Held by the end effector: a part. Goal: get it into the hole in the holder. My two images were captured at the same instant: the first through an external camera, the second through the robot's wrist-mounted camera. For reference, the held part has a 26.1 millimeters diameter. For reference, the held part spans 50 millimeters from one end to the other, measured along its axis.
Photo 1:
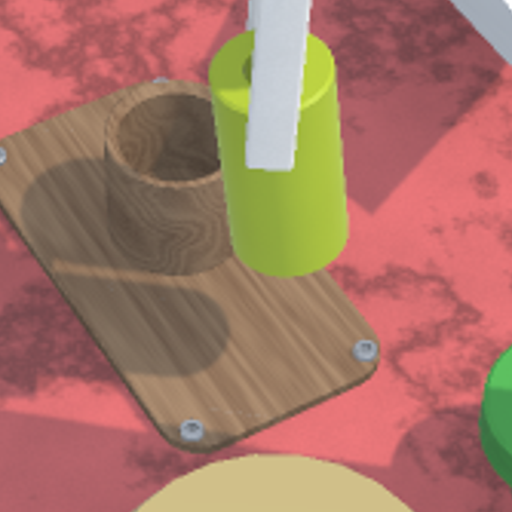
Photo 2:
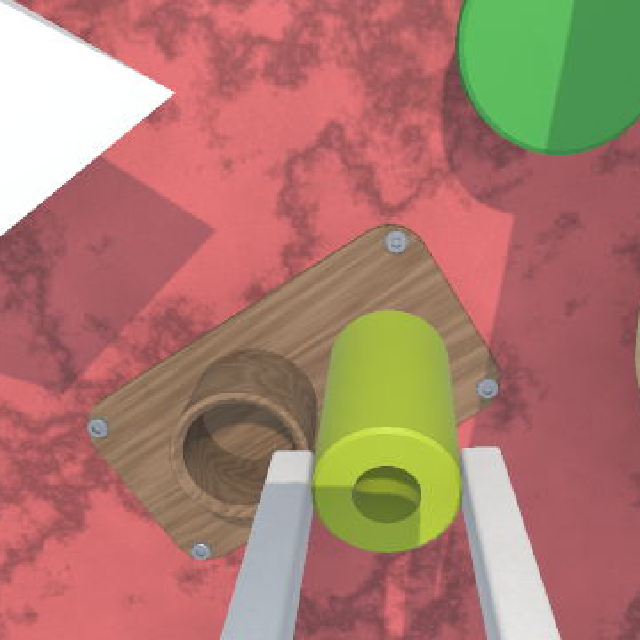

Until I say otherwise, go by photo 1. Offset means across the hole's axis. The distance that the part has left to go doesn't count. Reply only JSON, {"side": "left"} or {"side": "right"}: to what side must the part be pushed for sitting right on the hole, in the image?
{"side": "left"}
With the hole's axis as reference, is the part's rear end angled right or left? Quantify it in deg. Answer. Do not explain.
Left, 6 degrees
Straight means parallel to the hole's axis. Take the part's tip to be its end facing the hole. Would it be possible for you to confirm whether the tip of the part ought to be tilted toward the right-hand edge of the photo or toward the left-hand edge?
It ought to be tilted toward the left-hand edge.
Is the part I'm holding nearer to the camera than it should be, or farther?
It's nearer than it should be.
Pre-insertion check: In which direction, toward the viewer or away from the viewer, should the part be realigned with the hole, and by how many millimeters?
Away from the viewer, 36.1 mm
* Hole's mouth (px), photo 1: (176, 131)
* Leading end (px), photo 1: (289, 232)
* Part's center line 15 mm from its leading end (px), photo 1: (284, 185)
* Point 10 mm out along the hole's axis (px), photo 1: (176, 101)
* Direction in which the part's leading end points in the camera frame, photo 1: [0.07, 0.56, 0.83]
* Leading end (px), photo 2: (389, 365)
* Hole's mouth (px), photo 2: (239, 458)
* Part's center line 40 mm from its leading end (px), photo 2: (387, 463)
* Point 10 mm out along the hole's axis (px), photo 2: (232, 477)
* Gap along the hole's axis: 7.6 mm
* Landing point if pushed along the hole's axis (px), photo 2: (389, 354)
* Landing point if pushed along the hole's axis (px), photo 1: (288, 254)
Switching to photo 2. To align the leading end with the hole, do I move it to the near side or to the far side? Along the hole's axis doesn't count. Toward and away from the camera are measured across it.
Far side
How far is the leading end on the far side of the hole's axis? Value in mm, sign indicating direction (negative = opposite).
-32.9
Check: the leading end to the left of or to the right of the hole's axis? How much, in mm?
Right, 30.0 mm
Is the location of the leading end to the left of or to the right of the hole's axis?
Right
